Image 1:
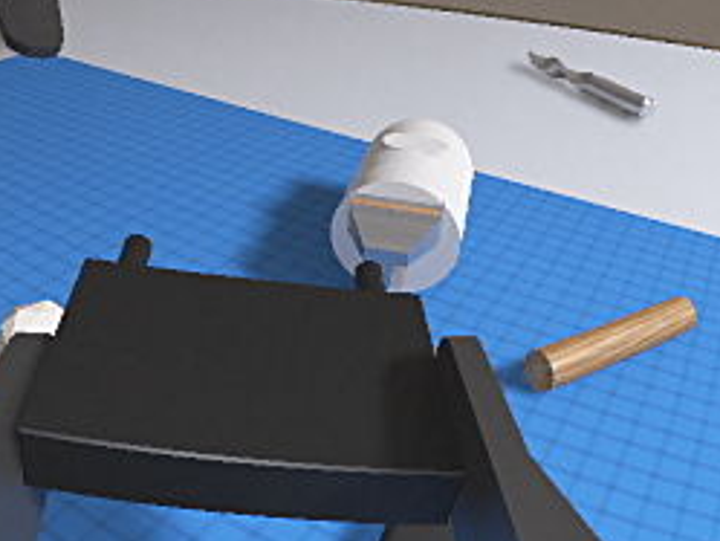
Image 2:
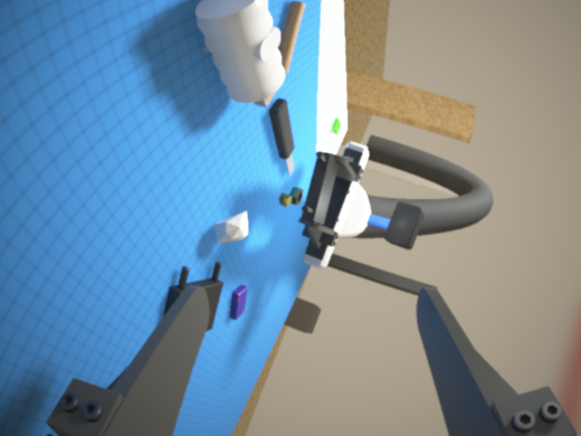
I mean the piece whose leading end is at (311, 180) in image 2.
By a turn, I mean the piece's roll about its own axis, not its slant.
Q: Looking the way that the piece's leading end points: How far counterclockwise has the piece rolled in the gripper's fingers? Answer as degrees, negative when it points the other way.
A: -7
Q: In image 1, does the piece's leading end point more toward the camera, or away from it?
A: away
